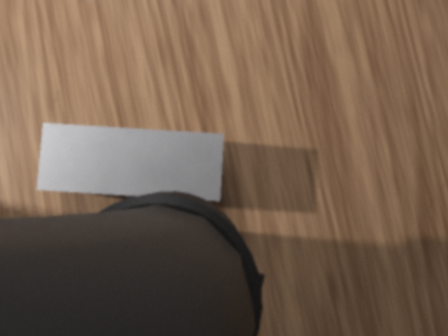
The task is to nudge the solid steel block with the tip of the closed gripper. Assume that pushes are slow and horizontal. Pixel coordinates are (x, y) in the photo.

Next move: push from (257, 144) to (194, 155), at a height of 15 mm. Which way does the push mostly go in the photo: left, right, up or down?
left

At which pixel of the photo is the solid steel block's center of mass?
(137, 163)

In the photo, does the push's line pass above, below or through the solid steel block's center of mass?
Through it

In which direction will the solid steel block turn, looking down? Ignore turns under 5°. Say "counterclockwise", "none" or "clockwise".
none
